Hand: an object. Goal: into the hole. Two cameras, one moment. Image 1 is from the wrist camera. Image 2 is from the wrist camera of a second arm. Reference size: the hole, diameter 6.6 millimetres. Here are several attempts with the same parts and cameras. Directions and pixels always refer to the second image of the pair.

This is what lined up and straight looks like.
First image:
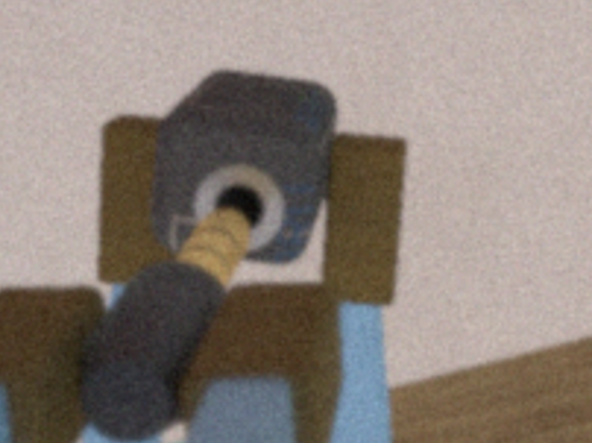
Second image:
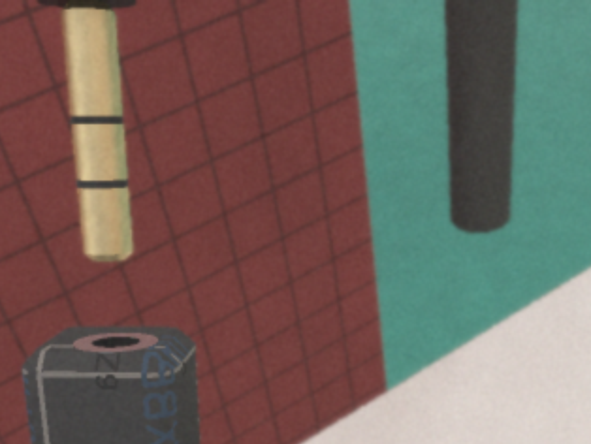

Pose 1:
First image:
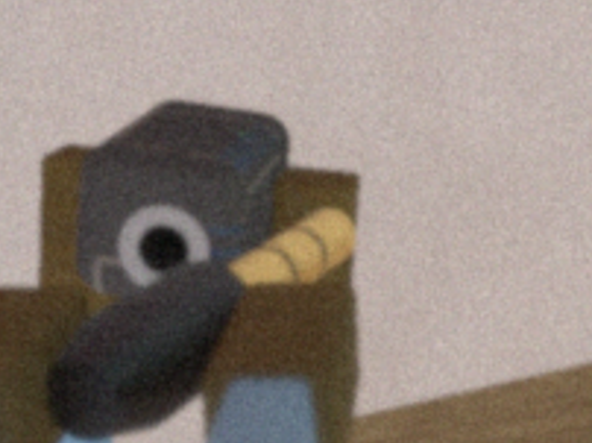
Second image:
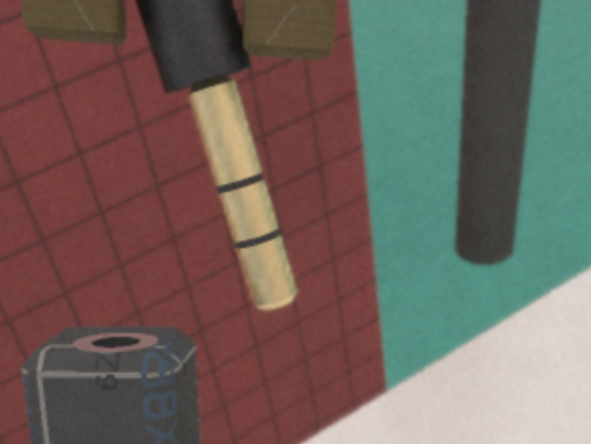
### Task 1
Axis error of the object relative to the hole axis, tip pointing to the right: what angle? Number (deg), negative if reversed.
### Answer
16
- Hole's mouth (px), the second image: [115, 342]
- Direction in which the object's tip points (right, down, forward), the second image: [0.27, 0.89, 0.37]

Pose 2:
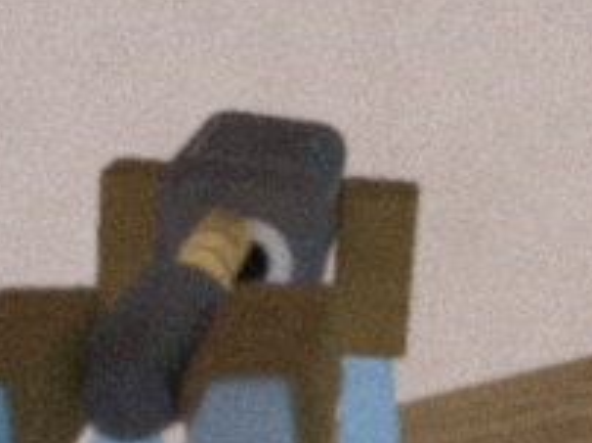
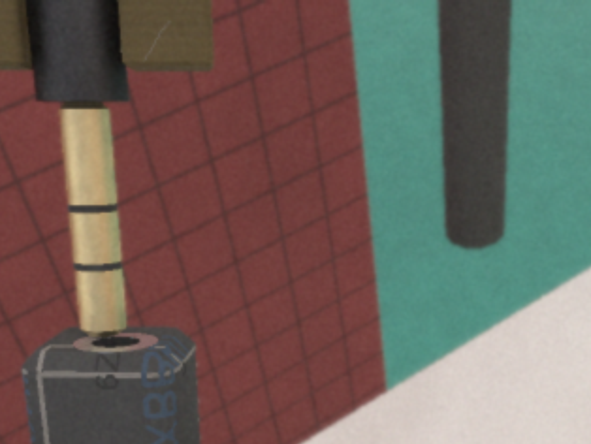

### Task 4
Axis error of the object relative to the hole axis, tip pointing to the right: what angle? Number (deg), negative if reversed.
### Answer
0

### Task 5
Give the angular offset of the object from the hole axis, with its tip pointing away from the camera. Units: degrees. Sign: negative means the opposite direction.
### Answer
0
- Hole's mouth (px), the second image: [115, 342]
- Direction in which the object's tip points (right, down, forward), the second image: [0.00, 0.94, 0.35]

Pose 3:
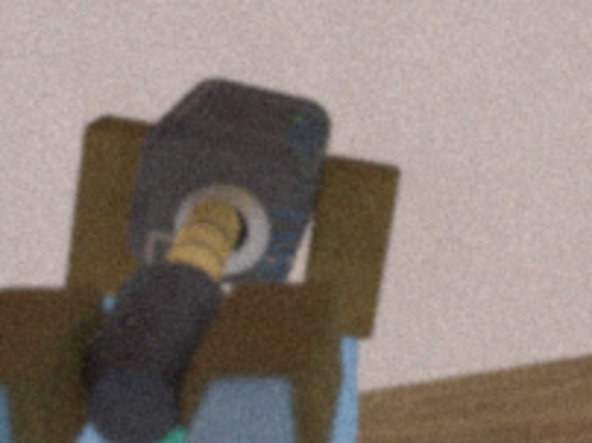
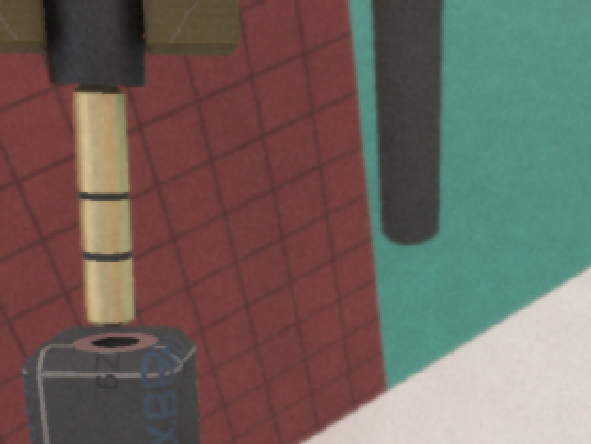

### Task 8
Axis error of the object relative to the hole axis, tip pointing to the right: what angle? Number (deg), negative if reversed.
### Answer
-2

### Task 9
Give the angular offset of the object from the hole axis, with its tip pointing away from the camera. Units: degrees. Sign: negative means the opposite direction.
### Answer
2
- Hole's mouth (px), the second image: [115, 342]
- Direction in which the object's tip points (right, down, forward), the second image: [-0.04, 0.92, 0.38]

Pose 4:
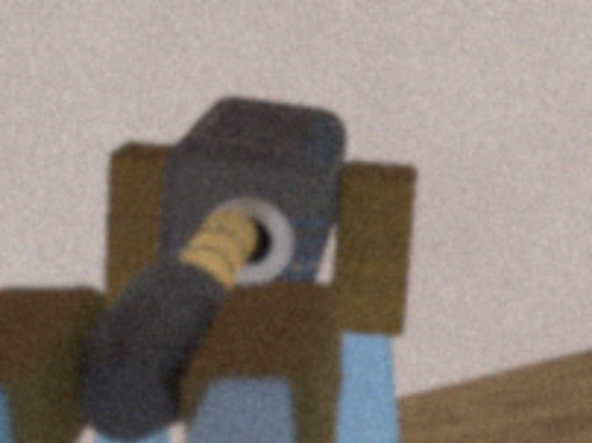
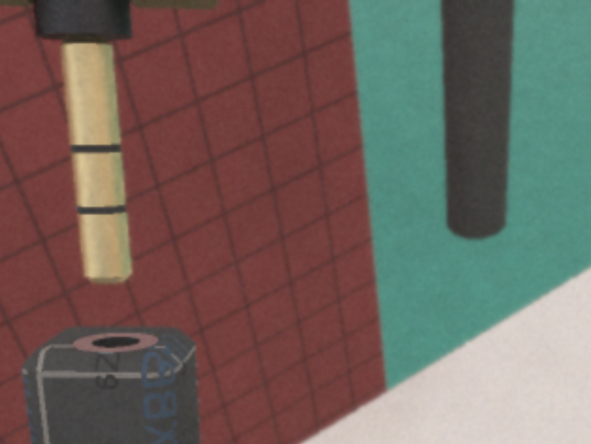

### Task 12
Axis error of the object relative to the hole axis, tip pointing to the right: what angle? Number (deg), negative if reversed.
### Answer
1
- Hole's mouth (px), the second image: [115, 342]
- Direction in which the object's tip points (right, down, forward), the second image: [0.01, 0.94, 0.35]
